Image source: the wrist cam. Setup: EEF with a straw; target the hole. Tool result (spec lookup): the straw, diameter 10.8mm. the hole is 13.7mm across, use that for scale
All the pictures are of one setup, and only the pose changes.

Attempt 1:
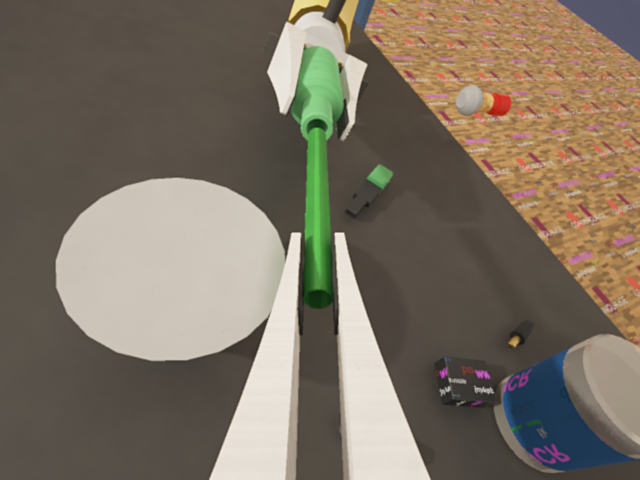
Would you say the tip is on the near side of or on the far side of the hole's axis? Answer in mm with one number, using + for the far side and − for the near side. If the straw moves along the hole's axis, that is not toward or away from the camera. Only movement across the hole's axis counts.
0.0

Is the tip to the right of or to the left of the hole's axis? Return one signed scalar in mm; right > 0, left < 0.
0.0

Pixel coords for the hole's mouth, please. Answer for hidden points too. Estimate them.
(317, 129)

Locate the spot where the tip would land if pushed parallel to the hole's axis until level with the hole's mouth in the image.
(317, 129)

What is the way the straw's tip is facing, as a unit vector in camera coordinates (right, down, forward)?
[-0.01, -0.66, 0.75]

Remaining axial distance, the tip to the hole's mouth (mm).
10.0 mm

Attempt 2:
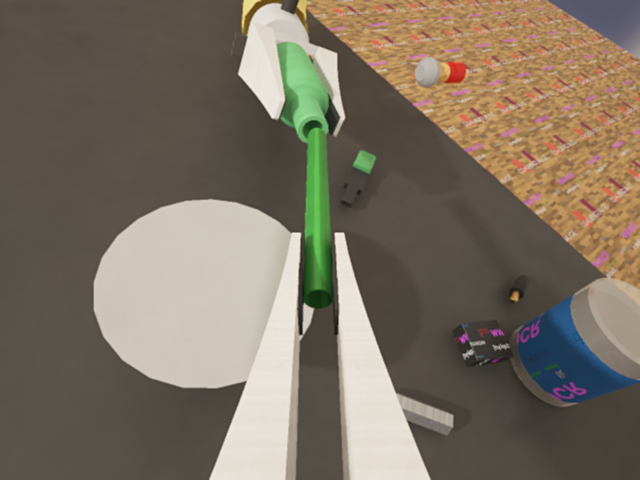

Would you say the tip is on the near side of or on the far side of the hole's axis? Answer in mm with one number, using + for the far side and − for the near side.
-2.2

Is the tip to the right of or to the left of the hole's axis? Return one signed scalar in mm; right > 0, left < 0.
1.0

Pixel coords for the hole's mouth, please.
(312, 130)

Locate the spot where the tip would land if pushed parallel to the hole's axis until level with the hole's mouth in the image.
(313, 126)

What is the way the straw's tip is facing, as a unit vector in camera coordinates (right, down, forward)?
[-0.01, -0.66, 0.75]

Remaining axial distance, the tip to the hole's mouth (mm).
12.5 mm

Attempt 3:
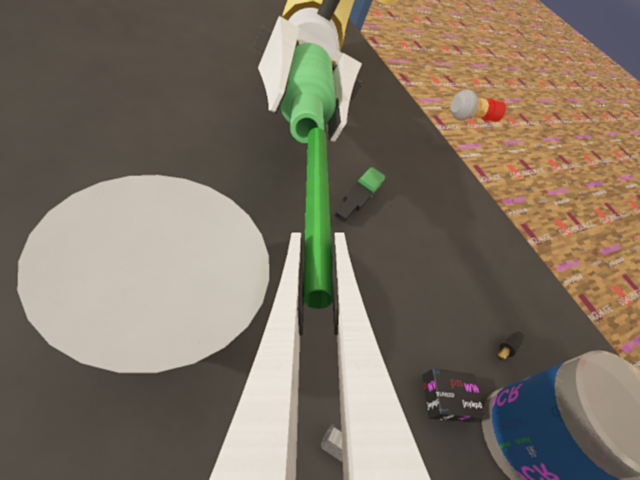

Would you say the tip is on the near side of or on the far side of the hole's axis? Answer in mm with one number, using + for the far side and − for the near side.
4.8

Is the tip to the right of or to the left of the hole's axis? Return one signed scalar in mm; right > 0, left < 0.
6.1

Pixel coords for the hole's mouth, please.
(306, 128)

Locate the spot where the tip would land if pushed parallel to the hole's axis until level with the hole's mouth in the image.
(317, 136)

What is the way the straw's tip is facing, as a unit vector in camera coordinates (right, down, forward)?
[-0.01, -0.66, 0.75]

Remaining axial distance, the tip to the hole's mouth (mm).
0.2 mm

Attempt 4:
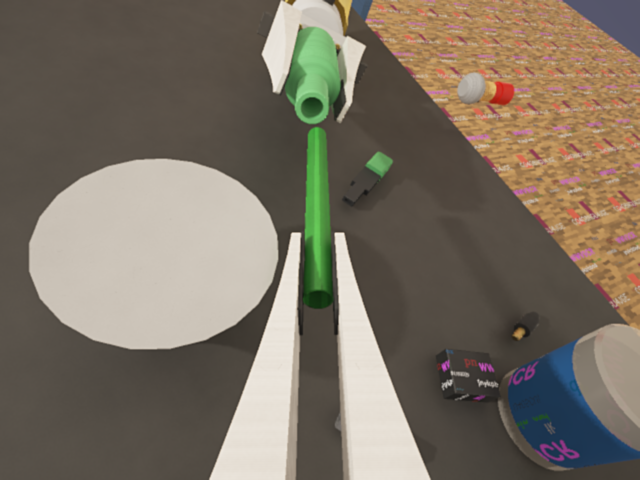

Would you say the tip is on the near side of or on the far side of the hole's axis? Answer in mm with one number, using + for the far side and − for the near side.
14.3

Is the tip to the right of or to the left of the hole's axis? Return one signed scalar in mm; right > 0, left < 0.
3.0

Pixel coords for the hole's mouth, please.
(312, 108)

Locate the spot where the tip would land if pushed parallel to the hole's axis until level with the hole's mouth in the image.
(317, 131)

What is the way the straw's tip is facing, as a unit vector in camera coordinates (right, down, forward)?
[-0.01, -0.66, 0.75]

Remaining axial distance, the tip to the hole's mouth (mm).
6.2 mm

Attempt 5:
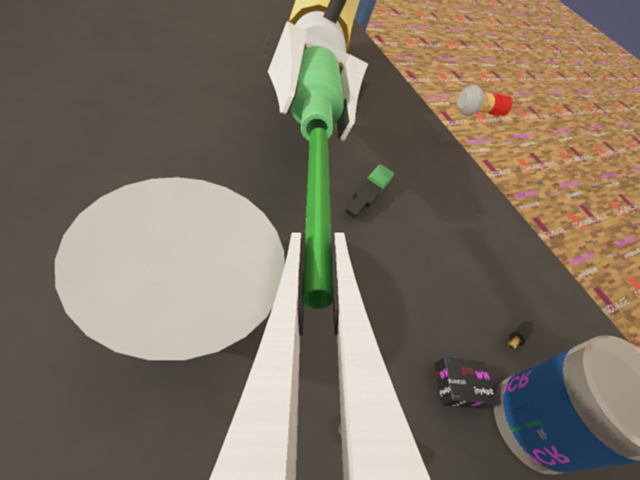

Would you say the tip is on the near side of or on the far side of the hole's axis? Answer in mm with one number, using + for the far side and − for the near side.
0.2

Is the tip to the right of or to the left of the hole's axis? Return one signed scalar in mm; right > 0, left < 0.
1.1

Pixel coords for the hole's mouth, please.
(317, 128)

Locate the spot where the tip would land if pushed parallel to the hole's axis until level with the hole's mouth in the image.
(318, 129)

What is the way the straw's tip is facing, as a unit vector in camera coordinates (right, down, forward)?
[0.00, -0.66, 0.75]

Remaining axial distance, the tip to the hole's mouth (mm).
9.6 mm

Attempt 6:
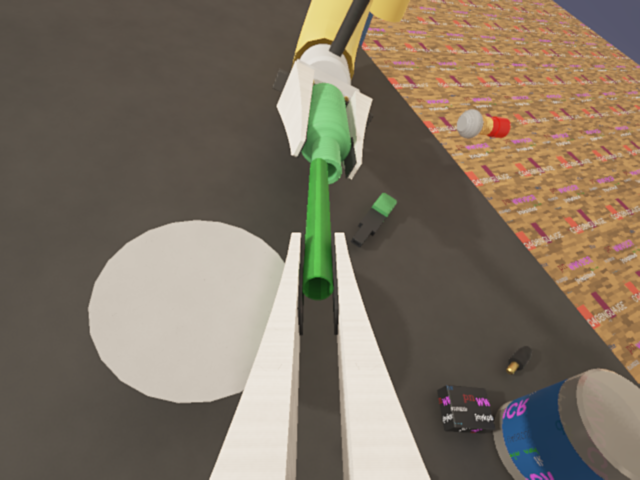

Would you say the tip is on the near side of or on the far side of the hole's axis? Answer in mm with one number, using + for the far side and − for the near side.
-8.5

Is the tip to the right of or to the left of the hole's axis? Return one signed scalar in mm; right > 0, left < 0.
-4.9

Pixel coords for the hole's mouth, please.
(326, 171)

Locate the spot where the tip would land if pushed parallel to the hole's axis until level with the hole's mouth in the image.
(318, 160)

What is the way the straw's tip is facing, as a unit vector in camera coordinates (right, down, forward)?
[0.00, -0.50, 0.87]

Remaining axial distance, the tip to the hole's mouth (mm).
7.1 mm

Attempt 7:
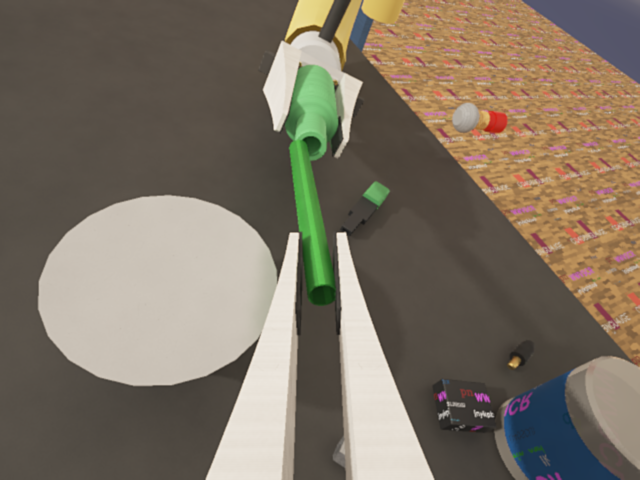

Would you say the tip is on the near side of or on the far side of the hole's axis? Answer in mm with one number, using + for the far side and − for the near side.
0.7

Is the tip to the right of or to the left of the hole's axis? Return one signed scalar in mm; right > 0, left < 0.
-7.5

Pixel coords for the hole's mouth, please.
(310, 146)

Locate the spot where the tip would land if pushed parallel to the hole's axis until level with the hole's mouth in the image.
(298, 146)

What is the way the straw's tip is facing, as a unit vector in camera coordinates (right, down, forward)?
[-0.11, -0.60, 0.80]

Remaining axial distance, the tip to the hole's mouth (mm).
1.9 mm

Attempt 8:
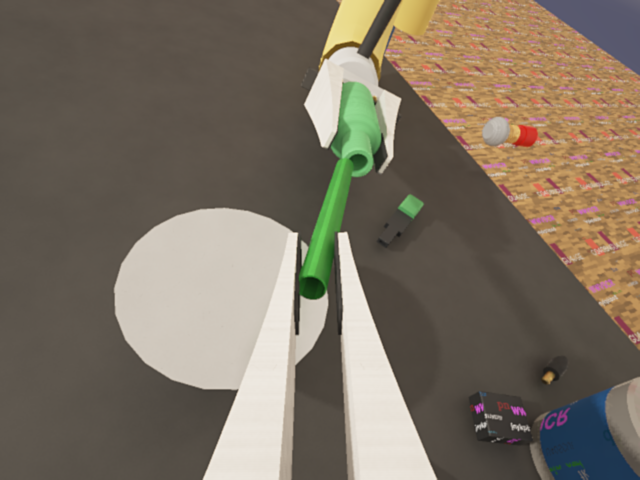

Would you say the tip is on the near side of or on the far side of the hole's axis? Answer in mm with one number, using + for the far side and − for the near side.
-2.3

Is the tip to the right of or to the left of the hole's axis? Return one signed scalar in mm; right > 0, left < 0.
-8.2

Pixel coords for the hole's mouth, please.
(357, 163)

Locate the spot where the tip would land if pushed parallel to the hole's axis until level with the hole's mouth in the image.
(344, 161)

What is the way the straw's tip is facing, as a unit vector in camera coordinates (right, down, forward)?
[0.15, -0.49, 0.86]

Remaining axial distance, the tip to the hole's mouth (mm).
6.9 mm
